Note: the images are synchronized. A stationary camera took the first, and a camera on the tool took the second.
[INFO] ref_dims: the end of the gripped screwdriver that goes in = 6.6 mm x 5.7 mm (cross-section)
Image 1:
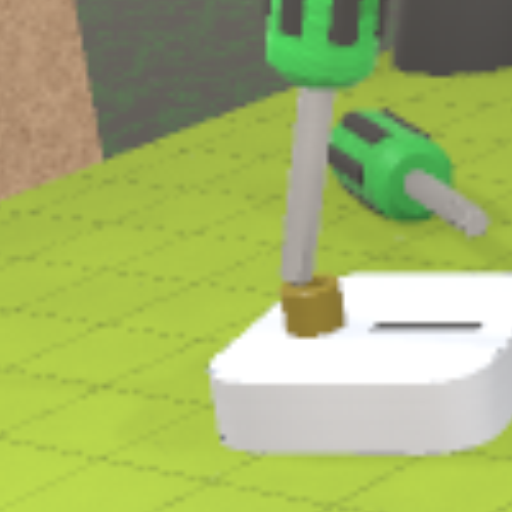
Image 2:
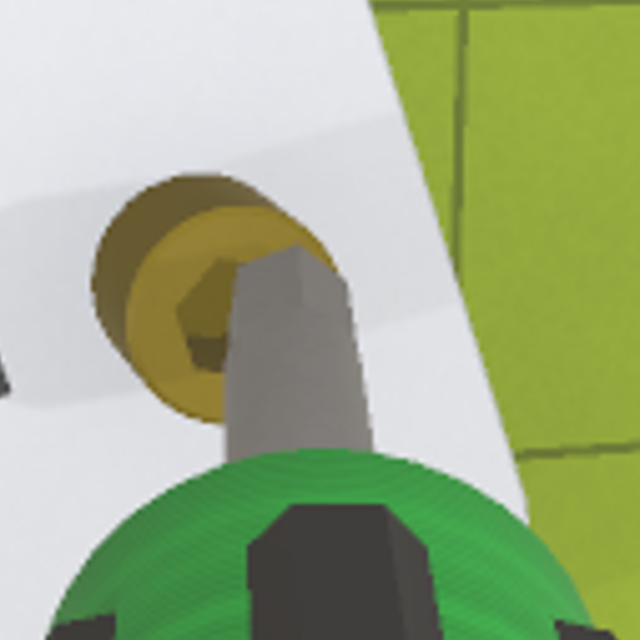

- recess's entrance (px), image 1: (309, 283)
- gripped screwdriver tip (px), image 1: (295, 279)
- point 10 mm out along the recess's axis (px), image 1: (301, 233)
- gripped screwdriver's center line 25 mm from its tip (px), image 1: (309, 156)
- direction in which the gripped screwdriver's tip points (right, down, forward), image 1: [-0.14, 0.87, 0.48]
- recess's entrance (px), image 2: (238, 318)
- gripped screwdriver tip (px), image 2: (287, 301)
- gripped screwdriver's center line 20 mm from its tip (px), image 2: (299, 453)
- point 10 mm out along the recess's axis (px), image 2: (292, 370)
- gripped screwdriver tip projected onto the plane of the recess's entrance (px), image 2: (282, 297)
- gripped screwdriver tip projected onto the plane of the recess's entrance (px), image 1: (296, 283)
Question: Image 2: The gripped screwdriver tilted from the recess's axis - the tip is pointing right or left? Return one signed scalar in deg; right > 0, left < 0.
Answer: 14.6
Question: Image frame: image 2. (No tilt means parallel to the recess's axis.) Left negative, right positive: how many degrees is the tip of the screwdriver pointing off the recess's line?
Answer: 14.6°
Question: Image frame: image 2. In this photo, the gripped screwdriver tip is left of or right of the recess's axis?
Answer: right
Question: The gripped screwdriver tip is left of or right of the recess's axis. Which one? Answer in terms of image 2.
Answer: right
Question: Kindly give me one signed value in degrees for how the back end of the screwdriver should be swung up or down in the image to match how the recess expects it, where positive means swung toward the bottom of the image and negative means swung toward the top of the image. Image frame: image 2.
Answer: -4.9°
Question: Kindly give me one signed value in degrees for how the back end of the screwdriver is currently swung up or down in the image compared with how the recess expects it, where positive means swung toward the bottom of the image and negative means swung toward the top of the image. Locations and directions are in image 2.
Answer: +4.9°
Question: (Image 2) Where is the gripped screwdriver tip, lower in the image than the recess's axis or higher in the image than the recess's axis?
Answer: higher
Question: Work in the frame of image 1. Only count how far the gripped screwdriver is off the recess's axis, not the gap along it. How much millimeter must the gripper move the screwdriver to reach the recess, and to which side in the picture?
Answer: 2.4 mm to the right
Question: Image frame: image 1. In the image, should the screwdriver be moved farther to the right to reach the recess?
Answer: Yes
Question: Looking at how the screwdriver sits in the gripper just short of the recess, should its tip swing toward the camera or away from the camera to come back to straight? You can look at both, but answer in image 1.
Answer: Its tip should swing 6.6° toward the camera.
